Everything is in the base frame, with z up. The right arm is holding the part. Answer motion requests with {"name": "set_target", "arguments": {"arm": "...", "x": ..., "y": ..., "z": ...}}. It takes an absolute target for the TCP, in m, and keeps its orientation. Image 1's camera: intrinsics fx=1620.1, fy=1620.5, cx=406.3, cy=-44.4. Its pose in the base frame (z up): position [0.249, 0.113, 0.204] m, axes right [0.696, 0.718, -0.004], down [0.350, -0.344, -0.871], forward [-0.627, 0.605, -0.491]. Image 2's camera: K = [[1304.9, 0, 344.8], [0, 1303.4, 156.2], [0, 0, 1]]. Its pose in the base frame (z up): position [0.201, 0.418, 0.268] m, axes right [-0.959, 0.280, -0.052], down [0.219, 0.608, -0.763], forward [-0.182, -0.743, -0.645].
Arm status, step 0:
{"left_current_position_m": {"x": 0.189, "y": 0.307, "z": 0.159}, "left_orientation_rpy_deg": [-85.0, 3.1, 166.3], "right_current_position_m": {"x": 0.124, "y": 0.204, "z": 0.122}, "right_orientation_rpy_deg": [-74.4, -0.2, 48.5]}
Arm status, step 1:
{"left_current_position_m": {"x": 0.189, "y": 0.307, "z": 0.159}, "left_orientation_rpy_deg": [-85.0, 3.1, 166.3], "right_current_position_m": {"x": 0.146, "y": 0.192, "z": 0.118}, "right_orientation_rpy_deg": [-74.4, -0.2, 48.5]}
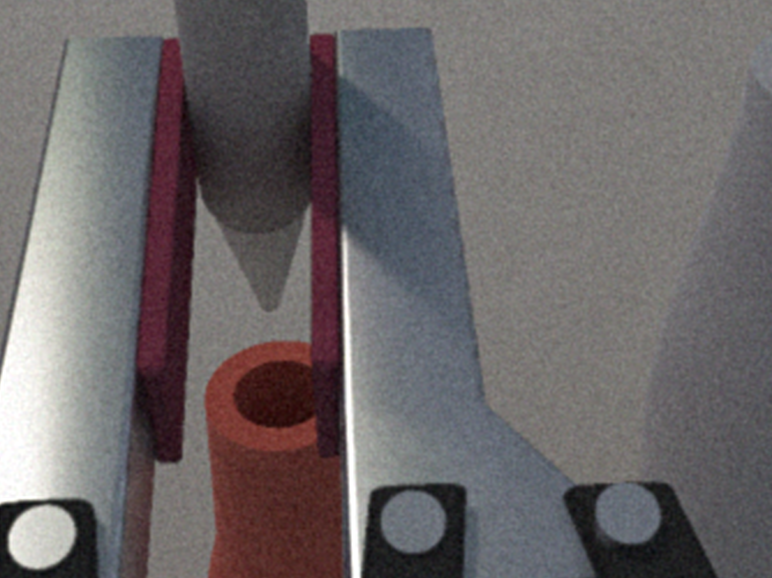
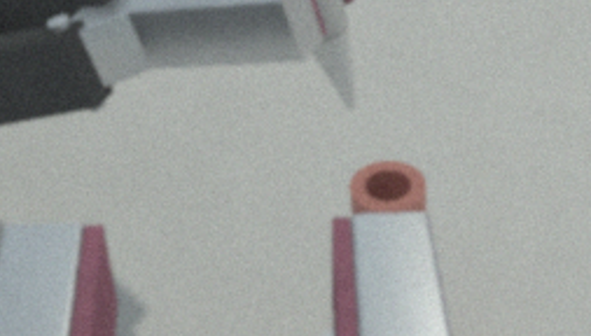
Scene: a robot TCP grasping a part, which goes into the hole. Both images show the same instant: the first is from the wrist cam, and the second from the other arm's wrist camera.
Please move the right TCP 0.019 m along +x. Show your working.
Now at {"x": 0.146, "y": 0.192, "z": 0.118}
Move by {"x": 0.019, "y": 0.000, "z": 0.000}
x: 0.146 + 0.019 = 0.165
y: 0.192 + 0.000 = 0.192
z: 0.118 + 0.000 = 0.118
So: {"name": "set_target", "arguments": {"arm": "right", "x": 0.165, "y": 0.192, "z": 0.118}}

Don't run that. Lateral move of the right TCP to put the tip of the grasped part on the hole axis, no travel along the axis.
{"name": "set_target", "arguments": {"arm": "right", "x": 0.140, "y": 0.197, "z": 0.118}}
